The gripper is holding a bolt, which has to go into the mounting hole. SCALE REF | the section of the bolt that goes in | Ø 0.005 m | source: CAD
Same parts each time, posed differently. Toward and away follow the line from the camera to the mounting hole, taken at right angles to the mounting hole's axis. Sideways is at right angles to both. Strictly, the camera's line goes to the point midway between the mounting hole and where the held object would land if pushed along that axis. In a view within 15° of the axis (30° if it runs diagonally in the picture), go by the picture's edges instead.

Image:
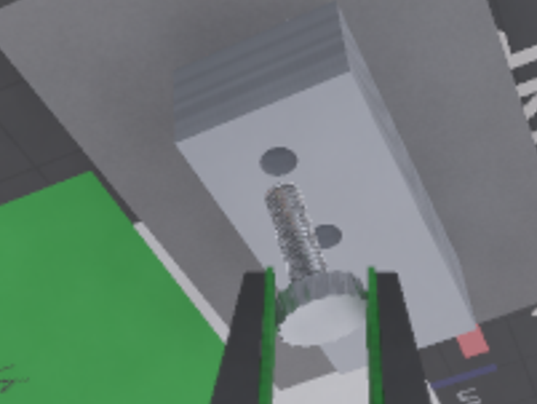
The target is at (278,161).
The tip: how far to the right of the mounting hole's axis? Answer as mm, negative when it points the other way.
-0.1

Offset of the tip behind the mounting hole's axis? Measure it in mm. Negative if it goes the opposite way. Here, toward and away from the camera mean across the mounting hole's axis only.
-3.8

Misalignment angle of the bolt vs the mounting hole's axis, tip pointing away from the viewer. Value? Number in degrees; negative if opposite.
-10.7
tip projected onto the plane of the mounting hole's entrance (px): (275,141)

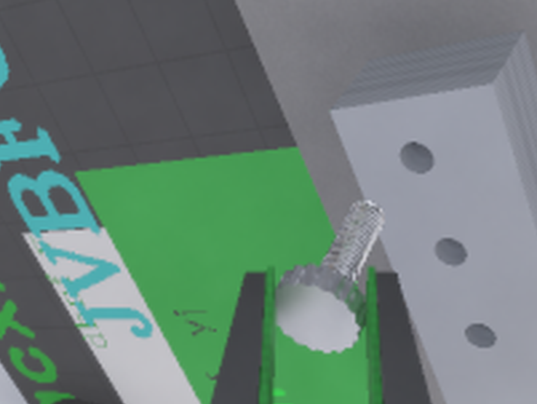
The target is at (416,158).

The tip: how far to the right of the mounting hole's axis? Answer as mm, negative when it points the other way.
-1.5

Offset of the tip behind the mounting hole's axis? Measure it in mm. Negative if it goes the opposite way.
-2.3

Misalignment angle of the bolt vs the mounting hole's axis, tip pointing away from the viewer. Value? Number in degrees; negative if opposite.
-3.3
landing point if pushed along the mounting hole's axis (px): (414,142)

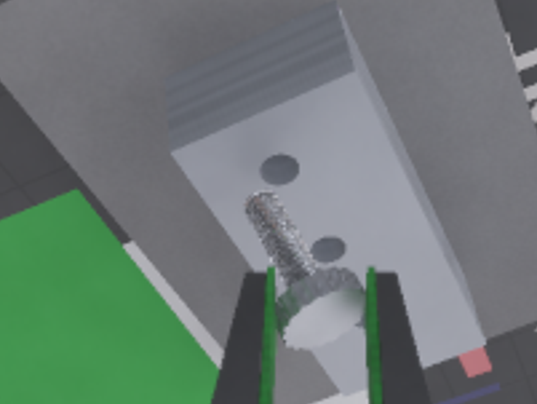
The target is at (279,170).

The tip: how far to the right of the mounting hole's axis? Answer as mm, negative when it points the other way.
-3.3

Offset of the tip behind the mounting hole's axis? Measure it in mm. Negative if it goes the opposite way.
1.5

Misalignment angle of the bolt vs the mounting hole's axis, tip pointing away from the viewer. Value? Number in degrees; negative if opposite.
-11.4
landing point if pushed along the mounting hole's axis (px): (256,182)

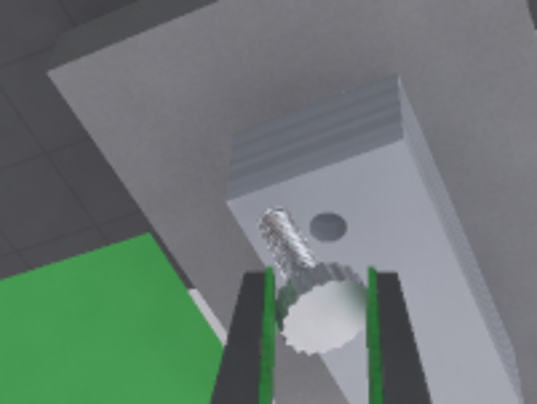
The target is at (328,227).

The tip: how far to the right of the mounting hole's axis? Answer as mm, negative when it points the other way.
-7.5

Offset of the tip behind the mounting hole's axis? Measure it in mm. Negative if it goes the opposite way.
-3.6

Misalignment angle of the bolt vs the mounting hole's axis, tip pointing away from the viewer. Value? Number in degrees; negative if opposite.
0.7
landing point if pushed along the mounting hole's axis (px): (274,205)

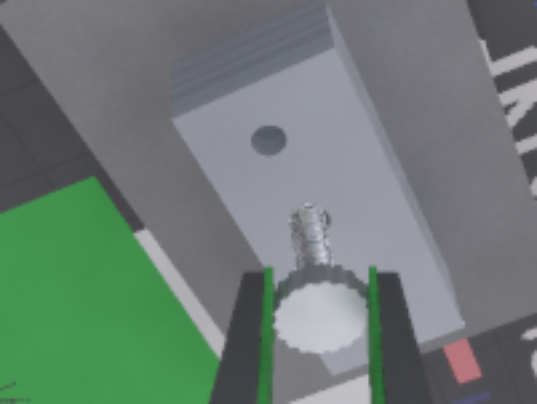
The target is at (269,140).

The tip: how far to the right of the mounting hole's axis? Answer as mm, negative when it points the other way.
4.0

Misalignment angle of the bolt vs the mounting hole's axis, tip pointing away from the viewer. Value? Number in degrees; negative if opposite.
0.0
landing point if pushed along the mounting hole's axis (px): (295,138)

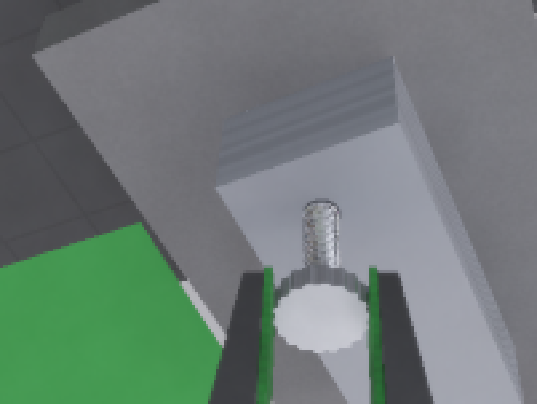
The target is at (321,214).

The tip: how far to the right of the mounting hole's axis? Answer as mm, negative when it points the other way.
0.0

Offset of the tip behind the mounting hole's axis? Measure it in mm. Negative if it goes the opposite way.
0.0

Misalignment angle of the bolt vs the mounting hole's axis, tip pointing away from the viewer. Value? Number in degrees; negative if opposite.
0.0
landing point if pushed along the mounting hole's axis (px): (321,214)
